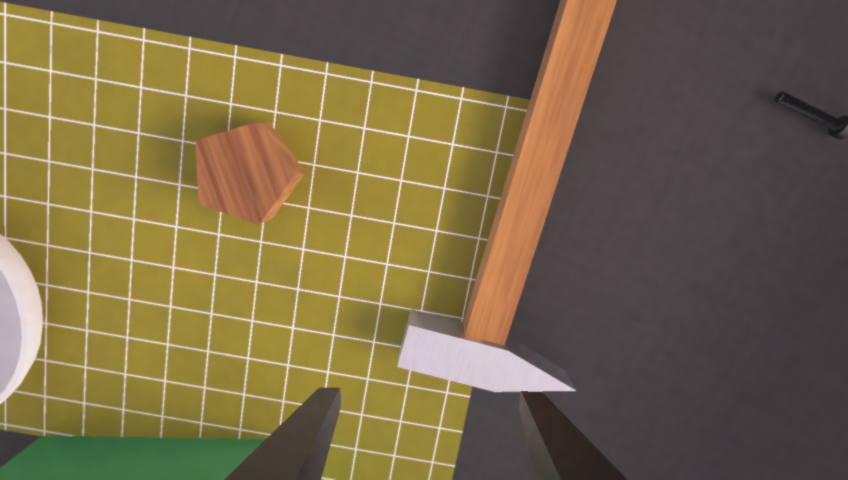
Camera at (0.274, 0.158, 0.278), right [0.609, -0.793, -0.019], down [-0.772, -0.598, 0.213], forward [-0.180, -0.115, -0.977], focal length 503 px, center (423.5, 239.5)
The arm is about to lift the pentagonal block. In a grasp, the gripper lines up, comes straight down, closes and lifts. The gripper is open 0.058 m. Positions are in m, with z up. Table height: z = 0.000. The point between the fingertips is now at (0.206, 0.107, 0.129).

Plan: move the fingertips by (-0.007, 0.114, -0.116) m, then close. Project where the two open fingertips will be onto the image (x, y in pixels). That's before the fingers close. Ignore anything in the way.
(197, 169) and (307, 171)

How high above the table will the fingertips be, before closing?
0.013 m

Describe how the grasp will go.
It's held firmly, and lifts cleanly.

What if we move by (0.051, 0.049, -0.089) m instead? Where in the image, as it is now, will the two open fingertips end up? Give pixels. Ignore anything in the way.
(353, 162) and (477, 163)

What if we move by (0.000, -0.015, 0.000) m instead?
(378, 422) and (555, 425)

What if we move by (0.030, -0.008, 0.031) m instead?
(411, 393) and (639, 397)

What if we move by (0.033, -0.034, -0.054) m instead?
(473, 318) and (610, 320)

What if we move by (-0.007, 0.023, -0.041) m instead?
(303, 323) and (448, 326)
